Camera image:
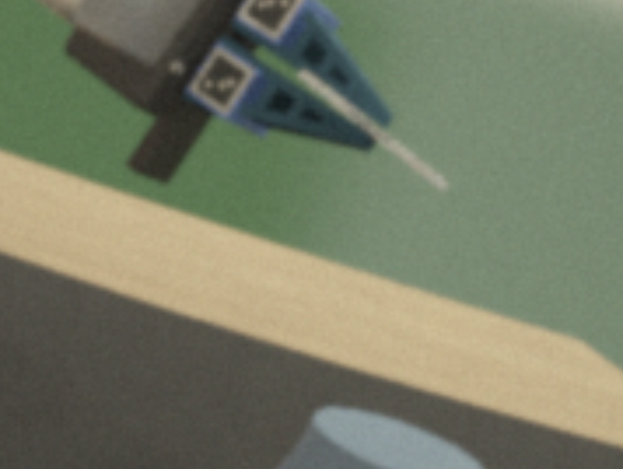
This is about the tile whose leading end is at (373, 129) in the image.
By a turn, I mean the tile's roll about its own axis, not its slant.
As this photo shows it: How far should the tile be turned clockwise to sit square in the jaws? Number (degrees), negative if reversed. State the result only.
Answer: -4
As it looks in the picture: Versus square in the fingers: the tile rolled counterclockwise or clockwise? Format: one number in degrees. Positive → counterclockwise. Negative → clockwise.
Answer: -4
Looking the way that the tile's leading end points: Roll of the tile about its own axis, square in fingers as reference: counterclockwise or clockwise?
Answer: Counterclockwise
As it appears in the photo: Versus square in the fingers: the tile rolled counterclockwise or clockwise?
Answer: Clockwise
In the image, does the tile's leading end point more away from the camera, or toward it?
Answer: Toward
